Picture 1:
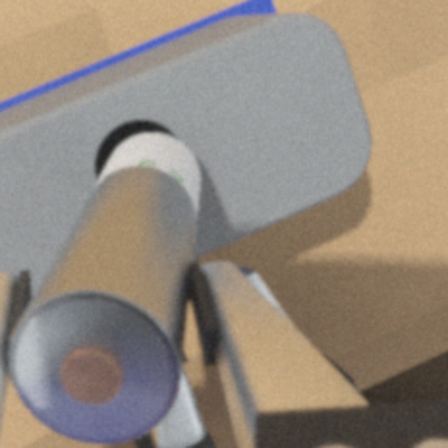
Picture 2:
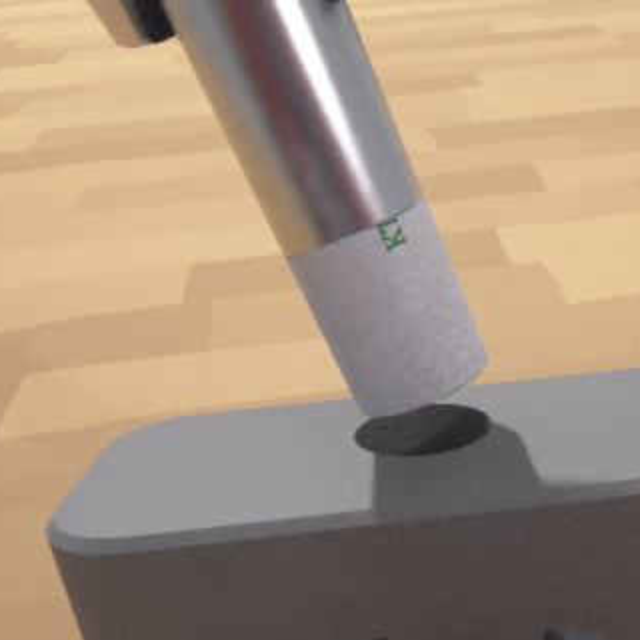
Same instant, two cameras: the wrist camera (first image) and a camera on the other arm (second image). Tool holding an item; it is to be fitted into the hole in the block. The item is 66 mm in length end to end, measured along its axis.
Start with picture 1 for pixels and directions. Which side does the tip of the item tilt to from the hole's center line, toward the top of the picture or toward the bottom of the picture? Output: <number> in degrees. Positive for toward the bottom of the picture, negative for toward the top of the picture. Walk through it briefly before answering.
Tip at (153, 177)
50 mm back along its center line: (114, 301)
If it were straight, that would be at (225, 265)
The difference has a component of 36.6 px toward the bottom of the picture
At about 7.68 px/mm, that's 36.6 / 7.68 = 4.8 mm
Its back end leans asin(4.8 / 50) = 6° that way, so its tip points toward the top of the picture
Final answer: -6
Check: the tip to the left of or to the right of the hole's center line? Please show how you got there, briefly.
Tip at (153, 177), hole at (140, 165)
Gap along the axis ≈ 6.8 mm
Pushed straight in, it lands at (147, 170)
Its miss has a component of 7.1 px to the right
Scale that way ≈ 4.85 px/mm
Offset = 7.1 / 4.85 = 1.5 mm
Final answer: right
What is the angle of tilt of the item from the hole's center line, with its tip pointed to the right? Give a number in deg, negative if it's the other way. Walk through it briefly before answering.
Tip at (153, 177)
50 mm back along its center line: (114, 301)
If it were straight, that would be at (225, 265)
The difference has a component of 107.0 px to the left
At about 7.95 px/mm, that's 107.0 / 7.95 = 13.5 mm
Its back end leans asin(13.5 / 50) = 16° that way, so its tip points to the right
Final answer: 16
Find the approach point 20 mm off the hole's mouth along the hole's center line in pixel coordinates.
(158, 187)
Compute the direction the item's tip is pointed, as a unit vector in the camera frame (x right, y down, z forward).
[0.12, -0.27, 0.96]
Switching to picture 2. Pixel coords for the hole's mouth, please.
(423, 428)
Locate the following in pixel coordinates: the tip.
(424, 384)
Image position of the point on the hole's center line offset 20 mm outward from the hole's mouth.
(405, 280)
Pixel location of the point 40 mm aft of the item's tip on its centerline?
(283, 65)
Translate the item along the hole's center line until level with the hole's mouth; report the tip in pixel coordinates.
(430, 432)
